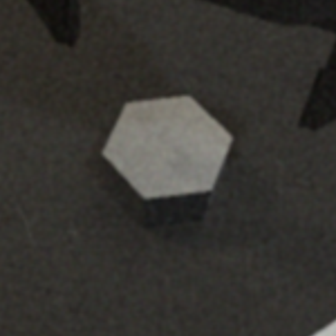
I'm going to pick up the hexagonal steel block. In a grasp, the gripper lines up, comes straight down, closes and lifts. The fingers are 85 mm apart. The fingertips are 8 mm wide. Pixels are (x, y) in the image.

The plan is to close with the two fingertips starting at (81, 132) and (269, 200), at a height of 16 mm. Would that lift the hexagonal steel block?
Yes
